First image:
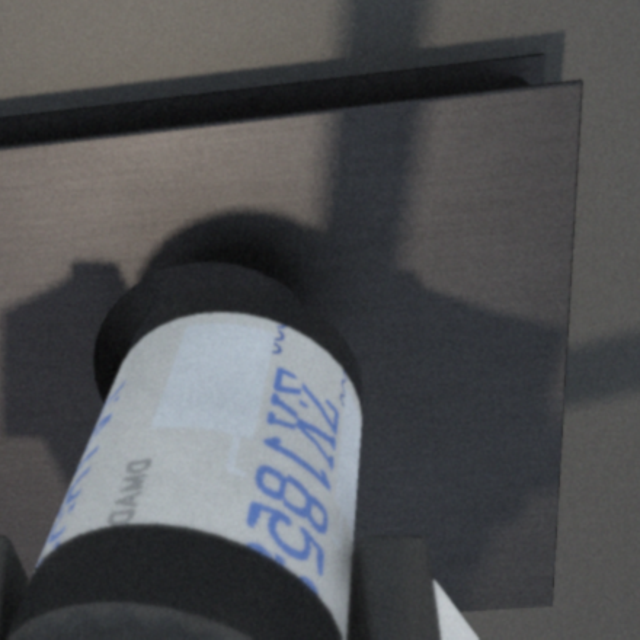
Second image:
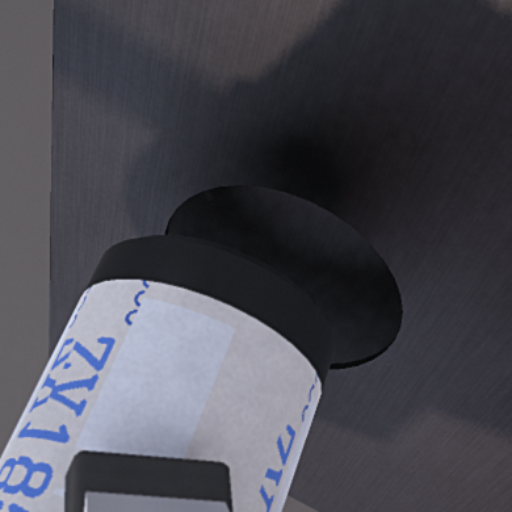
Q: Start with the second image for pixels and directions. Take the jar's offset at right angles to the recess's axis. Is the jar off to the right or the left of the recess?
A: It's off to the left.
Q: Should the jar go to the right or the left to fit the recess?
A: It should go to the right.
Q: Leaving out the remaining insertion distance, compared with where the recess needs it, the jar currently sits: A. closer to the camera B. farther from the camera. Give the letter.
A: A
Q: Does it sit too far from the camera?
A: No.
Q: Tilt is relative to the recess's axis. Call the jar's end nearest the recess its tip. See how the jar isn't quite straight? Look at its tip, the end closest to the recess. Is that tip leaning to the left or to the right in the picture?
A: Left
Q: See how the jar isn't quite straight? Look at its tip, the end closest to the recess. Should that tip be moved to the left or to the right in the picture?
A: Right
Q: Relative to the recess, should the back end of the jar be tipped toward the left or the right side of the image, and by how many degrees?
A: Toward the left side, 7.3 degrees
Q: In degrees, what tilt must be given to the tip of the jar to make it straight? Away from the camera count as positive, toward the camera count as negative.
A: +9.1°
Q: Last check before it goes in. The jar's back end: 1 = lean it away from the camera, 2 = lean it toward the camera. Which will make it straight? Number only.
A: 2
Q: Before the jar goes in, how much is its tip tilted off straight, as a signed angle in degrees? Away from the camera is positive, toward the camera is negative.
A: -9.1°
